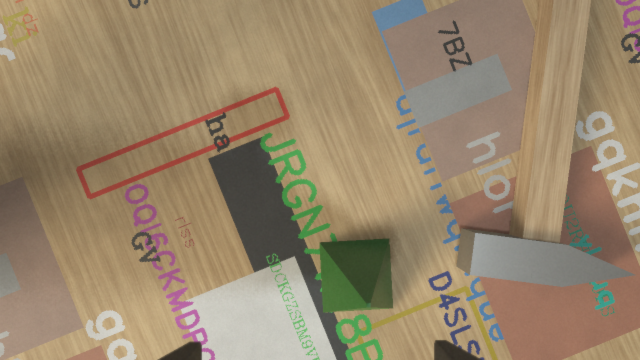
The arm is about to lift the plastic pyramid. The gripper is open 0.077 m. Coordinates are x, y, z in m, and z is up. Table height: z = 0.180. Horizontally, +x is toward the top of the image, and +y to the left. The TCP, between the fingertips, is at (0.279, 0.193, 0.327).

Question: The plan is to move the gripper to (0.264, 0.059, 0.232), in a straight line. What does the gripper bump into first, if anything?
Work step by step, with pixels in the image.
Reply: Path of the gripper's tip: (318, 359) to (560, 315)
Height above the table: 0.147 m to 0.052 m
Nothing is in the way.
Answer: Nothing

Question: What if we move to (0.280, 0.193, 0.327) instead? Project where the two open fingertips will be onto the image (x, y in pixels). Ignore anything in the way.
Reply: (202, 358) and (433, 357)

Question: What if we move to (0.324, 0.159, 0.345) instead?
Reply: (302, 231) and (567, 229)

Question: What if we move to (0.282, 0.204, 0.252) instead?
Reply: (220, 294) and (373, 293)

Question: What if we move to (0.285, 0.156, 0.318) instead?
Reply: (315, 332) and (533, 331)
